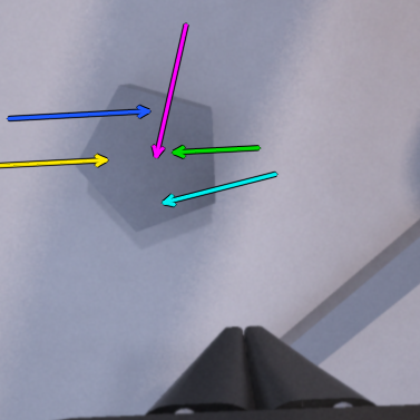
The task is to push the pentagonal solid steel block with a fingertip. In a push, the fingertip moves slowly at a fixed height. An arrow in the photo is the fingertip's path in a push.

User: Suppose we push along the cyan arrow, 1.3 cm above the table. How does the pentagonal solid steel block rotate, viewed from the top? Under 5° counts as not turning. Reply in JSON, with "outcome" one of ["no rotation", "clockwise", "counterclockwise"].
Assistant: {"outcome": "clockwise"}
